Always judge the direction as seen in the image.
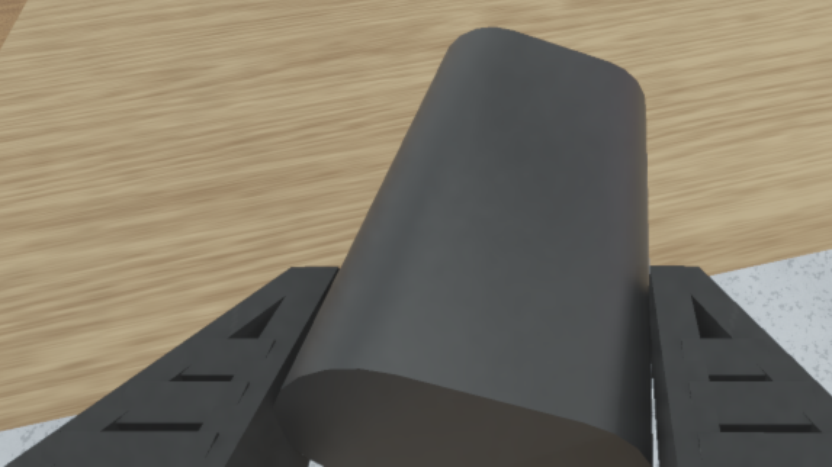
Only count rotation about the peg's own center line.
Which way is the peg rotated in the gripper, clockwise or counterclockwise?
Clockwise
